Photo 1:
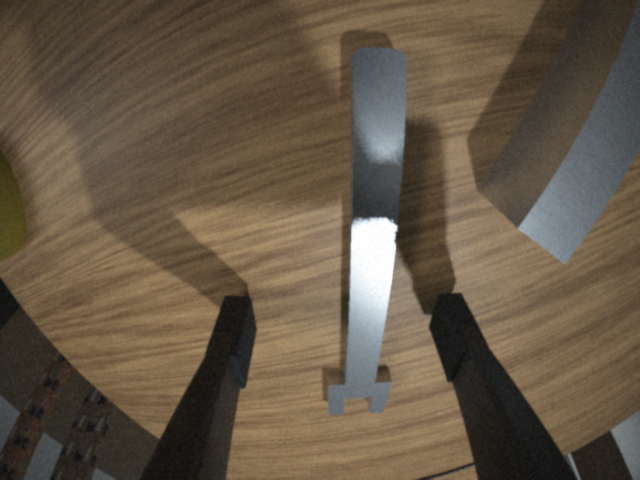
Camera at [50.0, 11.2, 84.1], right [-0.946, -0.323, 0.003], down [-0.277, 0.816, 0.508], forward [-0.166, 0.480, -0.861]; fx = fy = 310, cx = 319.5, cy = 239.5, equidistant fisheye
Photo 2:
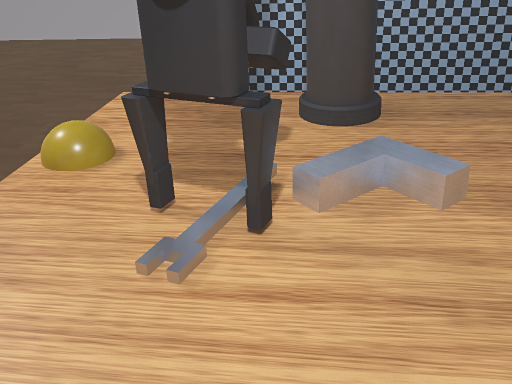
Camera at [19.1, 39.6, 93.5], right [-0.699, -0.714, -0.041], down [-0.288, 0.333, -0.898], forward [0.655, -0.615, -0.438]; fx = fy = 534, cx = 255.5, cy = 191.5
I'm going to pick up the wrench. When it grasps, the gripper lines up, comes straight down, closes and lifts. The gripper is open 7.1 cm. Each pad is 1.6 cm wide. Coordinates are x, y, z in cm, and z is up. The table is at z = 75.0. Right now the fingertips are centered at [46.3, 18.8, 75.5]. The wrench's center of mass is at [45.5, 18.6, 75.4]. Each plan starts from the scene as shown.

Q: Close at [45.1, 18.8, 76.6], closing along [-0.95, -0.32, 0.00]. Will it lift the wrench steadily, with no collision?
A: No.

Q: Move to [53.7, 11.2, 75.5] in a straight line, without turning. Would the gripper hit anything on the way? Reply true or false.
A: true

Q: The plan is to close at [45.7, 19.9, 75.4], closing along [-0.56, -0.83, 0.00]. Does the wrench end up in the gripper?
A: Yes.
